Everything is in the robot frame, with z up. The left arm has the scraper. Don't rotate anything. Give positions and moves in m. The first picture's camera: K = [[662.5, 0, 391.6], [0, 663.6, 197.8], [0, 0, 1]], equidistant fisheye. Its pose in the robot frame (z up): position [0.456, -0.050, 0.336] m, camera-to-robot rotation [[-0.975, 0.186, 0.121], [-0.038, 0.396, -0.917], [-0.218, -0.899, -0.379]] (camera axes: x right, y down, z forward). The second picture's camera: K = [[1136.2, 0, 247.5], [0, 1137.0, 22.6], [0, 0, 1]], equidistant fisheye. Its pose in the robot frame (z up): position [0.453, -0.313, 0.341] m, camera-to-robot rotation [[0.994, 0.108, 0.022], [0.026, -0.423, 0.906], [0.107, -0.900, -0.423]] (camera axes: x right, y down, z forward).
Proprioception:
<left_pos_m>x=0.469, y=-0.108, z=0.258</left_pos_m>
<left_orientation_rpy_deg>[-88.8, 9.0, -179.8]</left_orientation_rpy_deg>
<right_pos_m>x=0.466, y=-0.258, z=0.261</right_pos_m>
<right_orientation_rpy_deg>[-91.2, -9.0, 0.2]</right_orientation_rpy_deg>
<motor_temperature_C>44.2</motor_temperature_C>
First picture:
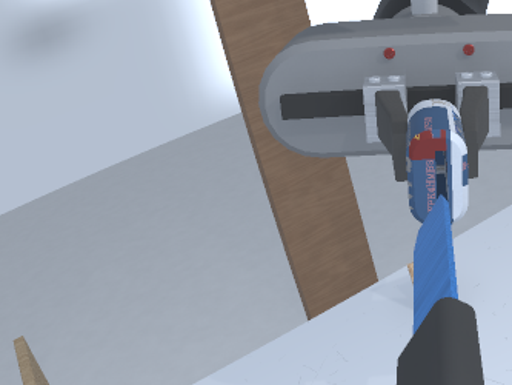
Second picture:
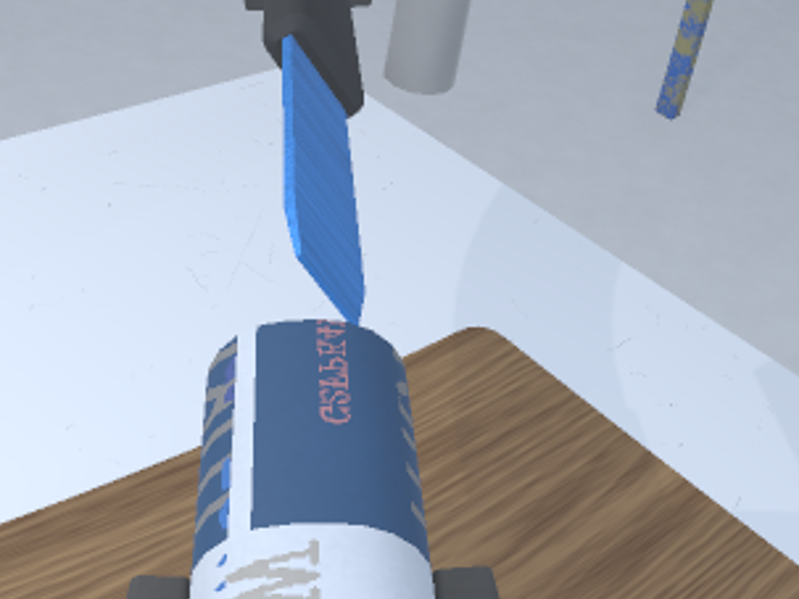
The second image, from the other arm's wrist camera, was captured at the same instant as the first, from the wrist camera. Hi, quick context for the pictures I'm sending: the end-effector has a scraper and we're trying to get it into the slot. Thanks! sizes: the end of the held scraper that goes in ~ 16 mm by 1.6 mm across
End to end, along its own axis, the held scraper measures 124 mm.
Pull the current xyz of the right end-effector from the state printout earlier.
x=0.466, y=-0.258, z=0.261
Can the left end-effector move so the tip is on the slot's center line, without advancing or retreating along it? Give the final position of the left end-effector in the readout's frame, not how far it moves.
x=0.465, y=-0.108, z=0.258
